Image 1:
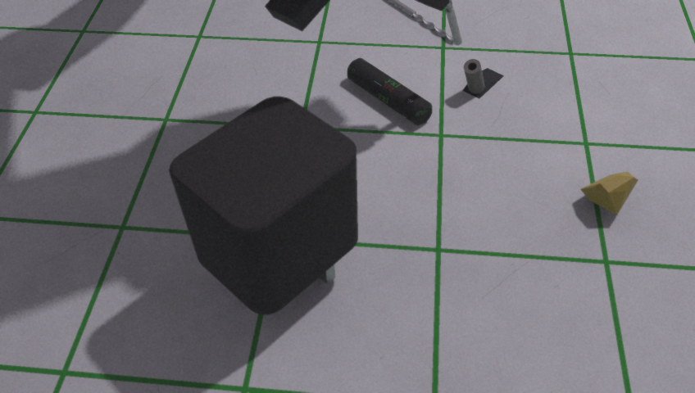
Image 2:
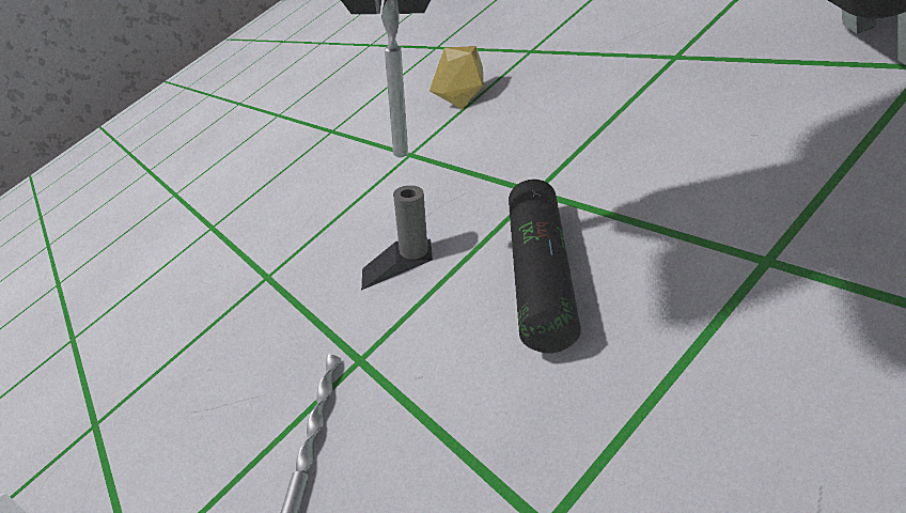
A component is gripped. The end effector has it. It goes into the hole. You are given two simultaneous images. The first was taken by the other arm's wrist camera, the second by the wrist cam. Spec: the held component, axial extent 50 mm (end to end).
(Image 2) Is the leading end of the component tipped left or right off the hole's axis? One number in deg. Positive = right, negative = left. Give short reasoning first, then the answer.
Leading end at (400, 154)
20 mm back along its center line: (393, 61)
If it were straight, that would be at (391, 61)
The difference has a component of 1.8 px right
At about 5.26 px/mm, that's 1.8 / 5.26 = 0.3 mm
Its tail end leans asin(0.3 / 20) = 1° that way, so its leading end points left
Final answer: -1
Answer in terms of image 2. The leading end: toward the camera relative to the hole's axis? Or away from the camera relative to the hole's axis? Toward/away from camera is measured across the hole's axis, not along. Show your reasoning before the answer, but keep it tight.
Image 2: leading end at (400, 154), hole at (408, 193)
Image 1: leading end at (458, 42), hole at (472, 66)
Let g be the gap along the axis, d the offset away from image 2's camera, and s the offset to the right in image 2
s ≈ -0.9 mm
In image 2 it looks 8.2 mm out along the axis: 0.85 g + 0.52 d = 8.2
In image 1 it looks 10.5 mm out along the axis: 0.54 g - 0.57 d - 0.62 s = 10.5
Solving: g = 12.9 mm, d = -5.3 mm
Final answer: Toward
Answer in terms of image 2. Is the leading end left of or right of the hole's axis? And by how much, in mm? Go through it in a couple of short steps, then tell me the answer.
Leading end at (400, 154), hole at (408, 193)
Gap along the axis ≈ 12.9 mm
Pushed straight in, it lands at (405, 206)
Its miss has a component of 3.8 px left
Scale that way ≈ 4.4 px/mm
Offset = 3.8 / 4.4 = 0.9 mm
Final answer: Left, 0.9 mm
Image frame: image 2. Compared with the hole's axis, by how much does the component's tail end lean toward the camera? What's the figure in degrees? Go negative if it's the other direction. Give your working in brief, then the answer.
If it were straight, the component would be seen about 62° from end-on
It's seen about 62° from end-on
Its tail end leans 62 - 62 = 0°
Final answer: 0
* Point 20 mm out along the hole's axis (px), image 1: (466, 38)
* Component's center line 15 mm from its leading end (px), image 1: (452, 20)
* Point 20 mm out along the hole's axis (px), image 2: (401, 112)
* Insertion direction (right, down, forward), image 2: [0.03, 0.79, 0.61]
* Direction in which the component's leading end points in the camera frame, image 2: [0.02, 0.79, 0.61]
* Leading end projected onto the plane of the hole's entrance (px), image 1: (462, 59)
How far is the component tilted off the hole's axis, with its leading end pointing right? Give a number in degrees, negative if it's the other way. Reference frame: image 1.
1
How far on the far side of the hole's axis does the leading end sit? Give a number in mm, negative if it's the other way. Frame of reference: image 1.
4.3
